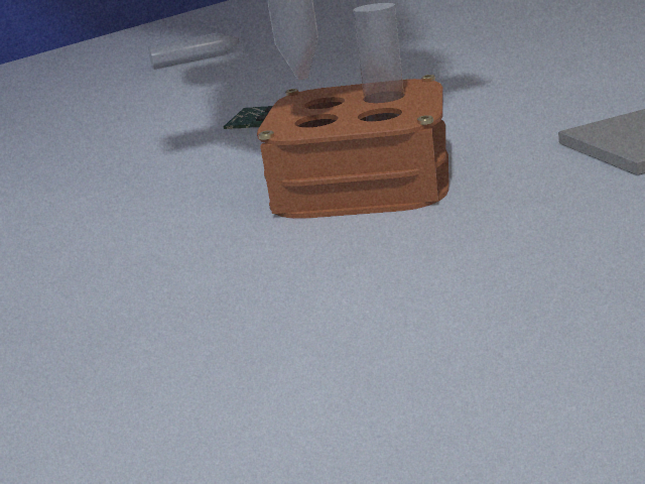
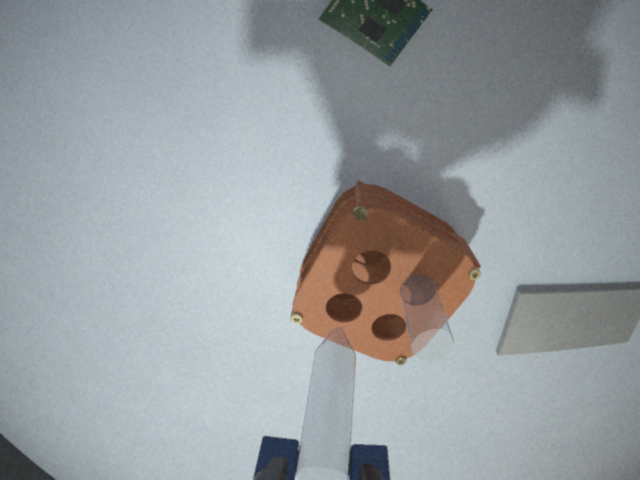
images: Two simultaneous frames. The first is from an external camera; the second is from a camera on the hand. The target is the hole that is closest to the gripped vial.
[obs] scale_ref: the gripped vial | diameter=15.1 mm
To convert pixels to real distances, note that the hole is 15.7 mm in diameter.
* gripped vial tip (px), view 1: x=302, y=77
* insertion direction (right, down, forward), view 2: [0.08, -0.48, 0.88]

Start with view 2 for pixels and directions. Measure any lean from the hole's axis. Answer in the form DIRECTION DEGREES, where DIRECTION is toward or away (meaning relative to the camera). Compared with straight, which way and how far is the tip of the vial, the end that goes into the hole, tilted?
toward 4
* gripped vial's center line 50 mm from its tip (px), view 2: x=325, y=446

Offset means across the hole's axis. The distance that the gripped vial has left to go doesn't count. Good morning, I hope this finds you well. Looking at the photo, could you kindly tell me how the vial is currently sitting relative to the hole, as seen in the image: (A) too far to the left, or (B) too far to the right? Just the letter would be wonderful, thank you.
A

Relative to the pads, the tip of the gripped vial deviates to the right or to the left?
right

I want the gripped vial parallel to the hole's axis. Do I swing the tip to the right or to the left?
left
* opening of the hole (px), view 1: x=316, y=120

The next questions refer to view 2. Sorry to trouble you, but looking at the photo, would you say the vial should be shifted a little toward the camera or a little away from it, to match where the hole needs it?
away
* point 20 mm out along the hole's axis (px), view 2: x=343, y=340
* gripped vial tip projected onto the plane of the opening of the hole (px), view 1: x=309, y=121
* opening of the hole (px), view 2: x=343, y=308
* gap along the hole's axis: 1.57 cm
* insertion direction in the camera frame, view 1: [0.14, 0.91, 0.40]
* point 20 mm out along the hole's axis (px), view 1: x=308, y=65
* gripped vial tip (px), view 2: x=337, y=329
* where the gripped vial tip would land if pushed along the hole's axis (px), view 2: x=338, y=305
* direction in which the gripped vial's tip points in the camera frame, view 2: [0.12, -0.54, 0.83]
